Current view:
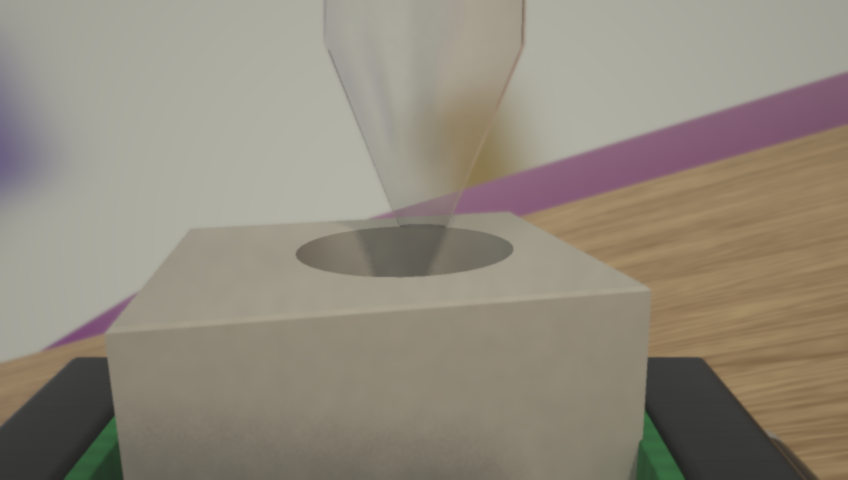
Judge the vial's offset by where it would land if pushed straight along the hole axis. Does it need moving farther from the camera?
Yes.
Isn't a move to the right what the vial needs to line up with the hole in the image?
No
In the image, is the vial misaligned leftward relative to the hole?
No
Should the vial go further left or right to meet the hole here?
left
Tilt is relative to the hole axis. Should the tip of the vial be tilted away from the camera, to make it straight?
Yes
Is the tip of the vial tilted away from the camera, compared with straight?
No
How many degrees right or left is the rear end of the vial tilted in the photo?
1.7° right.
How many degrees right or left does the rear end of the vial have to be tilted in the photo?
1.7° left.
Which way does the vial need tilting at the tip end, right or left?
Right
